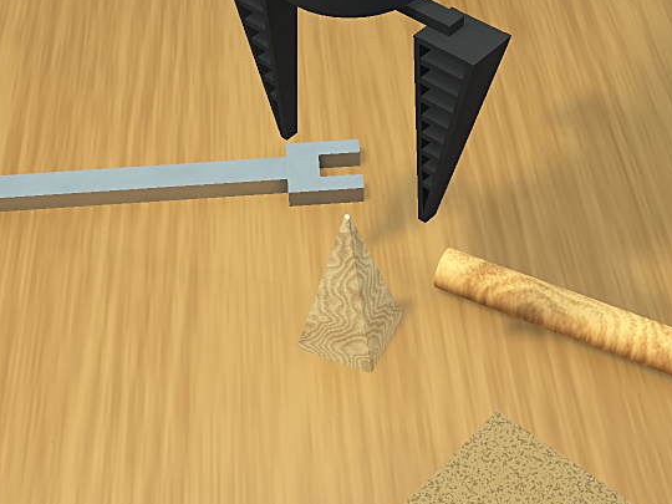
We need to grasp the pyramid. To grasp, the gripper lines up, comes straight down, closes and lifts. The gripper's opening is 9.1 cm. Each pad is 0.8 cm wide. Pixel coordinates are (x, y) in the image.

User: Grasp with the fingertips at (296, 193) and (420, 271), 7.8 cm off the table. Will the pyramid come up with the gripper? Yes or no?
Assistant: No
